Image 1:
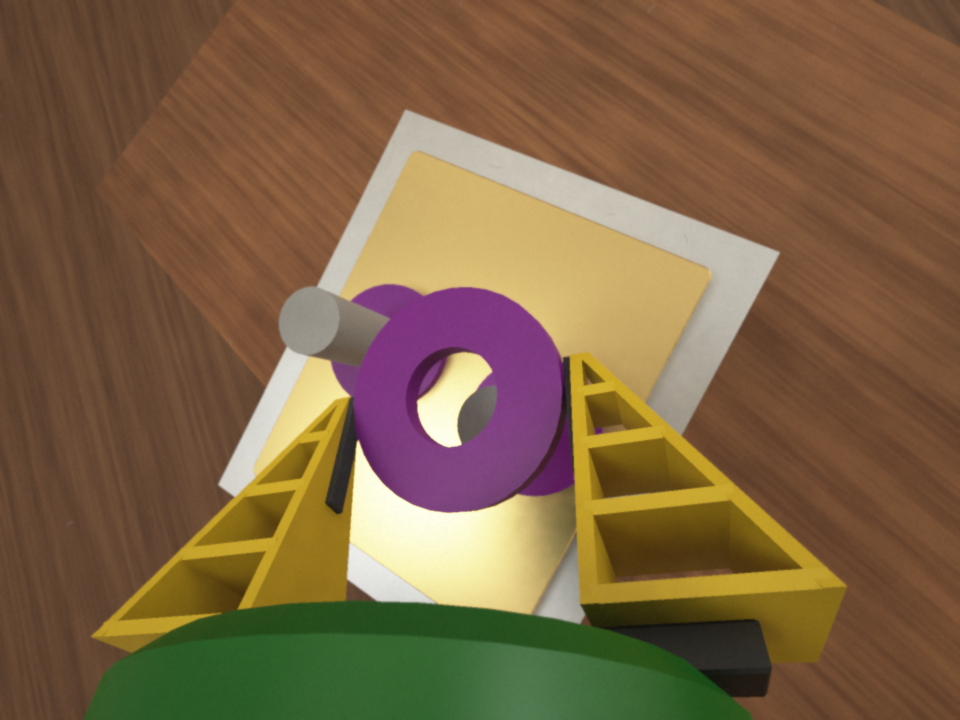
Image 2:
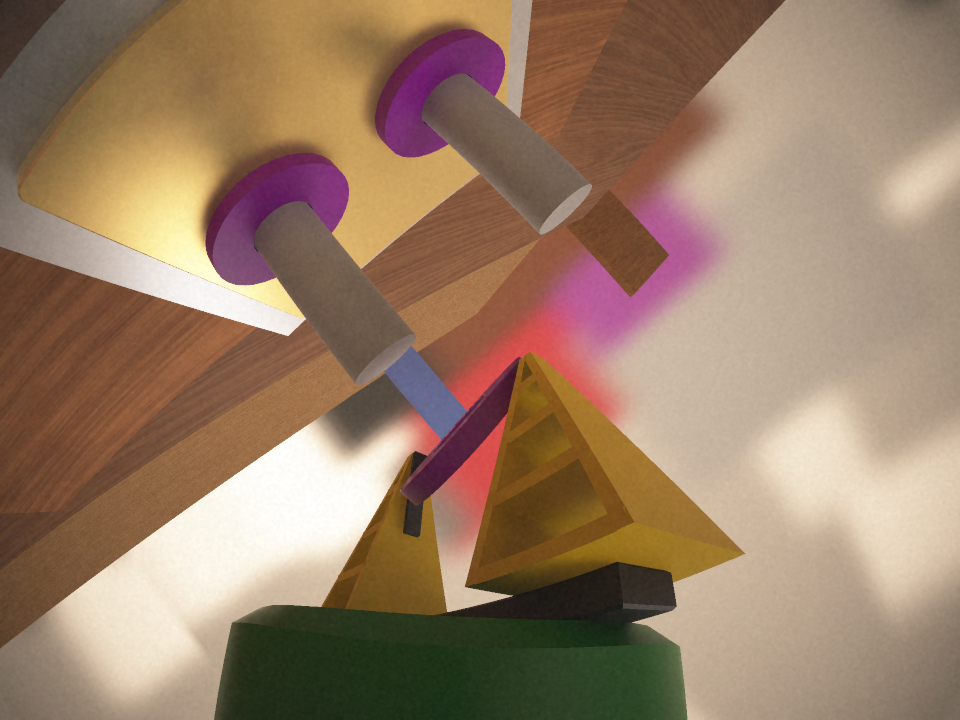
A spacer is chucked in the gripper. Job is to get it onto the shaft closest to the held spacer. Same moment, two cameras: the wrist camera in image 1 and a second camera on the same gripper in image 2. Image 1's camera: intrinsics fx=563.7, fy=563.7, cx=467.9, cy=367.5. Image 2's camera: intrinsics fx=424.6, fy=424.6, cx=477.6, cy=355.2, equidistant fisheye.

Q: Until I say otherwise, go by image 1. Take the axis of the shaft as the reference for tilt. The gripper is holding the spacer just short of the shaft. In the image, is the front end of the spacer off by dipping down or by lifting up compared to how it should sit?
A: down

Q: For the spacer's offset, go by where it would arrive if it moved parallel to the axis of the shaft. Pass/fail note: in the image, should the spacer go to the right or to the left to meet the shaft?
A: To the right

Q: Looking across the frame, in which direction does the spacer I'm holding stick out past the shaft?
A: To the left.

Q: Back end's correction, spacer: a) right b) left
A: a

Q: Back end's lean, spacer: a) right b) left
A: b

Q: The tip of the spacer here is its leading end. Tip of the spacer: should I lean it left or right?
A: Left.

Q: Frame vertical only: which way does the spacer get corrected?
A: Toward the bottom

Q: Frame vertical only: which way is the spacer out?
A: Toward the top

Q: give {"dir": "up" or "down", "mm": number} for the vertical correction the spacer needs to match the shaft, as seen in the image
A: {"dir": "down", "mm": 5.1}
